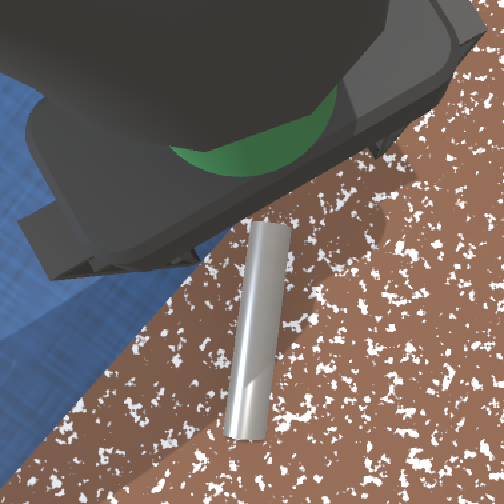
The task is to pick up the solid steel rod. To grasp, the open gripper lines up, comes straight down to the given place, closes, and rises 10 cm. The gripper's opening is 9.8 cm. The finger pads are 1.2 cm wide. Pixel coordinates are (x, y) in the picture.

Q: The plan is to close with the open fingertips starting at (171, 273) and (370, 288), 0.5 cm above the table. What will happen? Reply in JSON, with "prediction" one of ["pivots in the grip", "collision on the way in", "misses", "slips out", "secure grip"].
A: {"prediction": "secure grip"}
